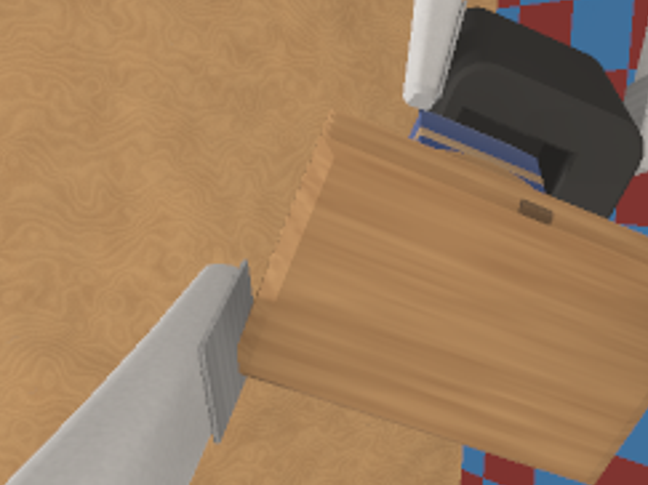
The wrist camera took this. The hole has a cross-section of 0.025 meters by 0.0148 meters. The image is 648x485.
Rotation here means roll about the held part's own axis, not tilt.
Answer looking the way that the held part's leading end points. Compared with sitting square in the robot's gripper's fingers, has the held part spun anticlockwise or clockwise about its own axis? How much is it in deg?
Clockwise, 24 deg

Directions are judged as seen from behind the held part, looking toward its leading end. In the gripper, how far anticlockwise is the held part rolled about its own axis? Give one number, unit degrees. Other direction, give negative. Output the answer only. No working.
-24
